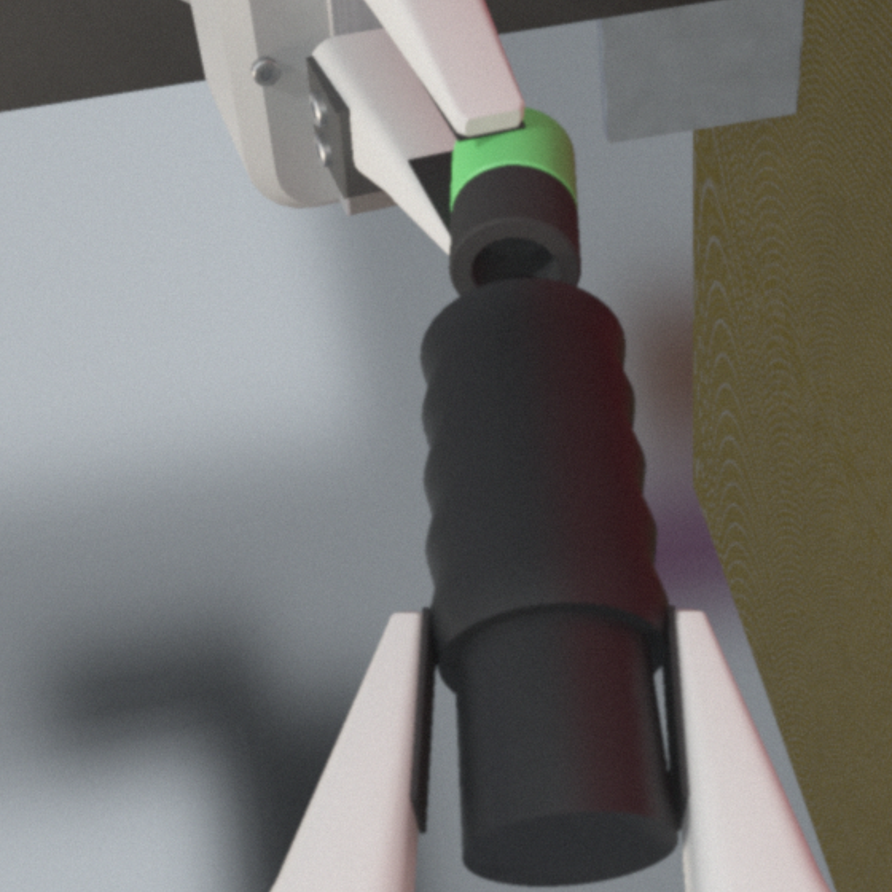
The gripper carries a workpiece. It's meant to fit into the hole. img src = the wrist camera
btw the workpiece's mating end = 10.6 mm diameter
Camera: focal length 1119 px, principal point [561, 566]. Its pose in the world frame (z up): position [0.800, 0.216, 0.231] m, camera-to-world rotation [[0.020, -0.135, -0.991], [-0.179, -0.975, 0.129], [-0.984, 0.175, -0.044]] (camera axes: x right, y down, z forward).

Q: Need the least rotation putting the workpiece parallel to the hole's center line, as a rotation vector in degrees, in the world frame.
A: [-3, -1, 1]
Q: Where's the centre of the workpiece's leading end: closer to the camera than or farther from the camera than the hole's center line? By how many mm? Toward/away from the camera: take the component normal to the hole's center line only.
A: 4 mm farther
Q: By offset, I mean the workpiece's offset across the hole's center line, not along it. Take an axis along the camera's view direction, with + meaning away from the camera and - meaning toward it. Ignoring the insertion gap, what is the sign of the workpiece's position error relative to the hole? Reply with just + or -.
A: +
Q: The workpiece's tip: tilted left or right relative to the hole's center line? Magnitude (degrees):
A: 3° left
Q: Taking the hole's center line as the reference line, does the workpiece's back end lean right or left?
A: Right
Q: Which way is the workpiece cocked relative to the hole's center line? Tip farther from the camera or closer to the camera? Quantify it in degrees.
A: 0°
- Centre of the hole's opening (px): [515, 273]
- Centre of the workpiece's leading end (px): [518, 303]
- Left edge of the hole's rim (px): [472, 273]
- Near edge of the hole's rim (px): [514, 239]
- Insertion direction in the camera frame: [-0.03, -0.83, 0.56]
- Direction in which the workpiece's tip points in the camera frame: [-0.09, -0.83, 0.55]
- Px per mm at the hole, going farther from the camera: 5.9
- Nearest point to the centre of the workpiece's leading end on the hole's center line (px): [515, 282]
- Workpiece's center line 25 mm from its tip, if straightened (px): [520, 449]
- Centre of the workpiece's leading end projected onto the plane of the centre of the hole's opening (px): [518, 293]
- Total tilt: 3°
